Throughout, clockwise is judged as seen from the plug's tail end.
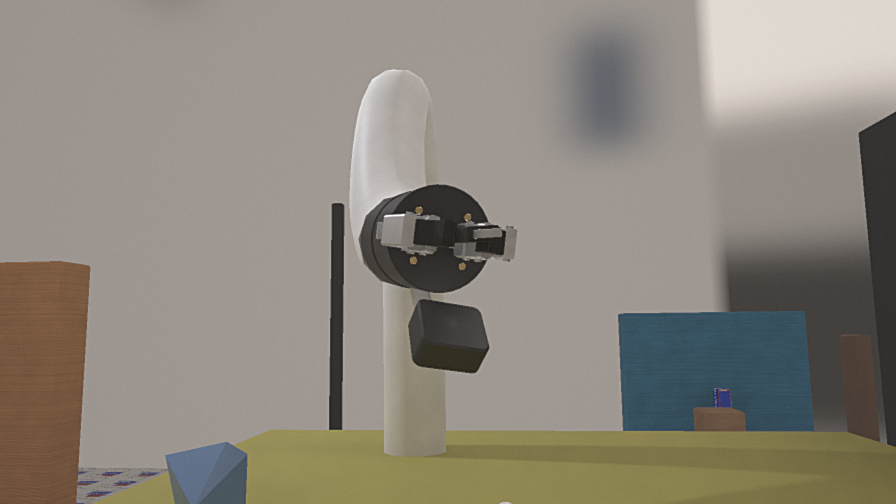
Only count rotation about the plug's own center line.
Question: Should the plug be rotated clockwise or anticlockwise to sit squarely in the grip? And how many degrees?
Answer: anticlockwise, 10.5°
